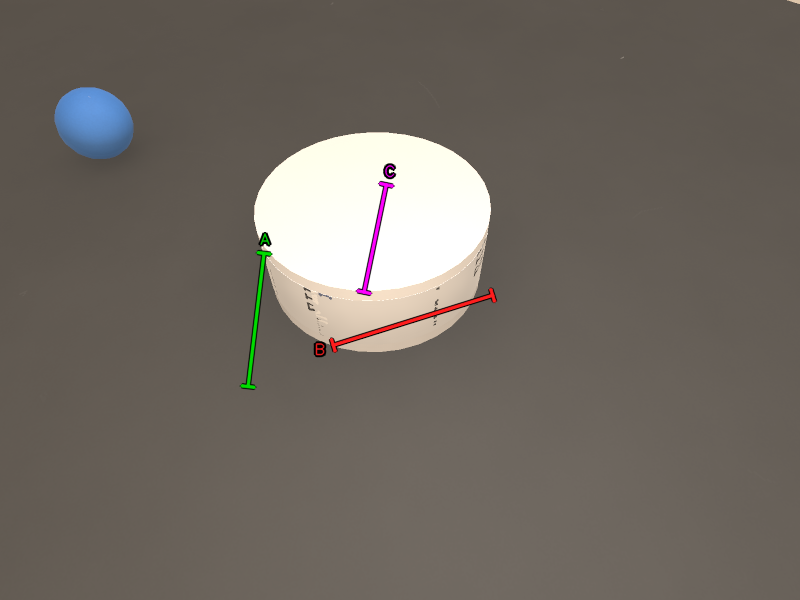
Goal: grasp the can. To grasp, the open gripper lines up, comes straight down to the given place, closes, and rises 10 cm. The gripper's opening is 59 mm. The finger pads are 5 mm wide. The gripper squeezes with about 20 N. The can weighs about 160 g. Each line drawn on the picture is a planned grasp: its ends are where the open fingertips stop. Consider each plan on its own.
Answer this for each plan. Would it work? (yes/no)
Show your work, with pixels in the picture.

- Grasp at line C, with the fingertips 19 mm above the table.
Open fingertips: [364, 292] and [386, 184]
Way in: a finger hits the can at [380, 151].
Answer: no

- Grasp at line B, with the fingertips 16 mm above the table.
Open fingertips: [333, 345] and [492, 295]
Way in: clear.
The fingers overlap it by 19 mm from their tips.
They meet a corner or a slope.
That's too steep for friction to hold.
Answer: no
